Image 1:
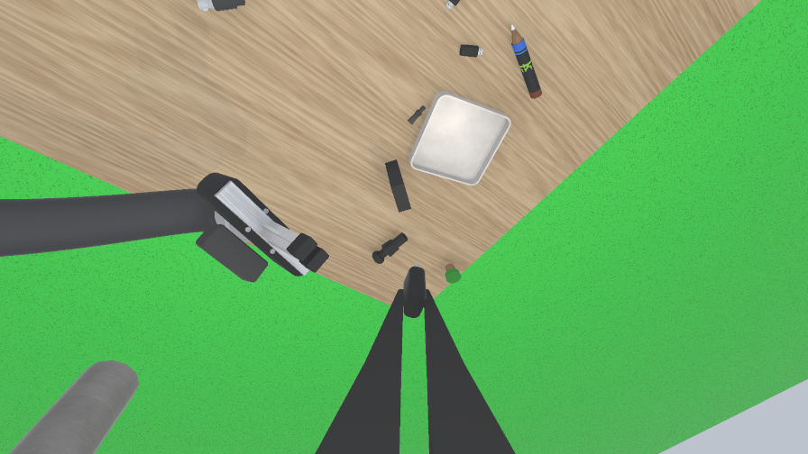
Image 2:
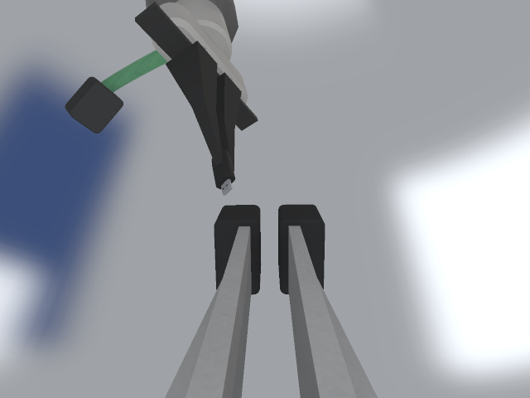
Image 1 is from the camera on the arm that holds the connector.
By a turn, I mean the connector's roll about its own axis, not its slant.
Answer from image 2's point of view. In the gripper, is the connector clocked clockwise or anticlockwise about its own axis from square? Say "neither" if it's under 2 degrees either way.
Anticlockwise
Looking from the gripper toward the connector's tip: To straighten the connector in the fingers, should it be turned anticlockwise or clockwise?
Anticlockwise
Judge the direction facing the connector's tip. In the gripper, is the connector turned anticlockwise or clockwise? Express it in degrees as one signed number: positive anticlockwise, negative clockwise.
19
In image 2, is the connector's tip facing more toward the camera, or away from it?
Toward
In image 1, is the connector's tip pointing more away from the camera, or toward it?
Away
